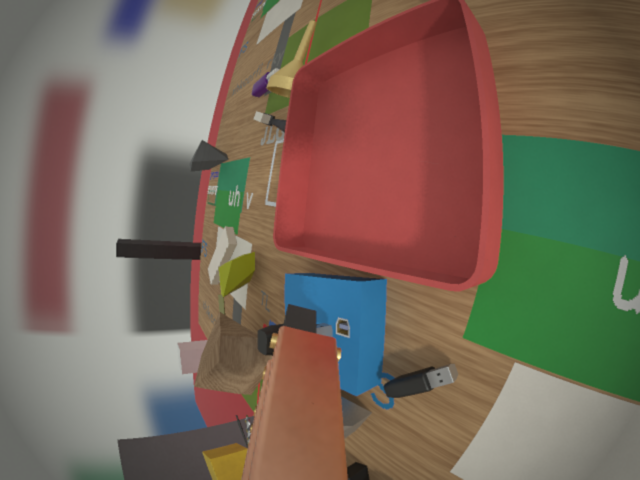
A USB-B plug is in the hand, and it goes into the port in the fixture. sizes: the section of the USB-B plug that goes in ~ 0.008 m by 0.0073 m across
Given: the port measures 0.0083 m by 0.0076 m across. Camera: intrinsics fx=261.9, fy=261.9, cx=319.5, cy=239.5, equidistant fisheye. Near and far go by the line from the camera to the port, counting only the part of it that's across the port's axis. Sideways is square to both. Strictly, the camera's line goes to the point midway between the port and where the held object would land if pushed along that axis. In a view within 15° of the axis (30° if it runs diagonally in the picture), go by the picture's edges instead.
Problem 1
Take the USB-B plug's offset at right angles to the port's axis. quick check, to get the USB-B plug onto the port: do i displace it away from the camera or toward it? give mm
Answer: toward the camera, 4.9 mm

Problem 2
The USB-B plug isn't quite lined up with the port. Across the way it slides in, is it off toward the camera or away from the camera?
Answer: away

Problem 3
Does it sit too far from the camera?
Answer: Yes.

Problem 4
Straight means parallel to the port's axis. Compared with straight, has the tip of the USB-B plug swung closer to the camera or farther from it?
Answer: farther
